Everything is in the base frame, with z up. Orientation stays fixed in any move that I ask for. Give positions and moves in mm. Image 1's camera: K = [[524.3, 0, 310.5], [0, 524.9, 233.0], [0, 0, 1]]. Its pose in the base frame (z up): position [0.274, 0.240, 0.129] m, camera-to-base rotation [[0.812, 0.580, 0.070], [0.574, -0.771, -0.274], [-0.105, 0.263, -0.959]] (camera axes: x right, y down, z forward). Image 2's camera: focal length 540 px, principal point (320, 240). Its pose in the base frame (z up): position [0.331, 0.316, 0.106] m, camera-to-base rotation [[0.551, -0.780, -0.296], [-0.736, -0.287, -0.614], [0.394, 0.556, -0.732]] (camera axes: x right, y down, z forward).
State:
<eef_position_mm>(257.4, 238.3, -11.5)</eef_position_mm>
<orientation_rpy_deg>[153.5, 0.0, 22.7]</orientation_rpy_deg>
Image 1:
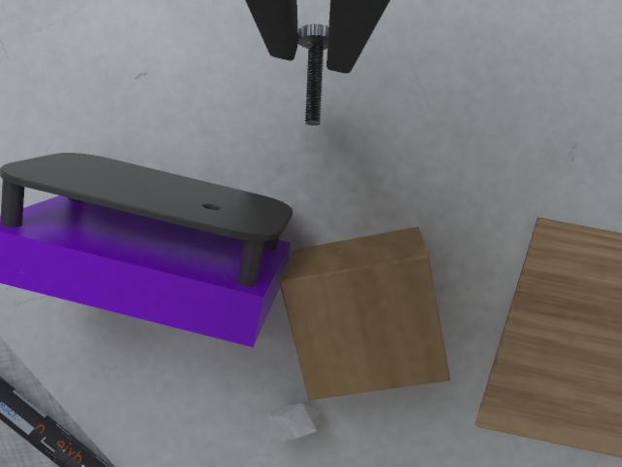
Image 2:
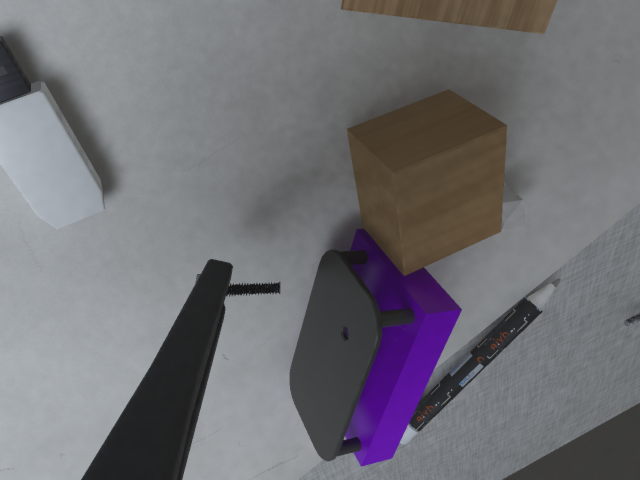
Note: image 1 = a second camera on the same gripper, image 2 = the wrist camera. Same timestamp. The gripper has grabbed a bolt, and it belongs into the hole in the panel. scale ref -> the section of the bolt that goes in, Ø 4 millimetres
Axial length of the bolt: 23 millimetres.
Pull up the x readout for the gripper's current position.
257.4
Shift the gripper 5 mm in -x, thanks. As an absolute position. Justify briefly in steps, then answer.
Now at (257.4, 238.3, -11.5)
Move by (-5.0, 0.0, 0.0)
x: 257.4 - 5.0 = 252.4
y: 238.3 + 0.0 = 238.3
z: -11.5 + 0.0 = -11.5
Final answer: (252.4, 238.3, -11.5)
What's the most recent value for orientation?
[153.5, 0.0, 22.7]
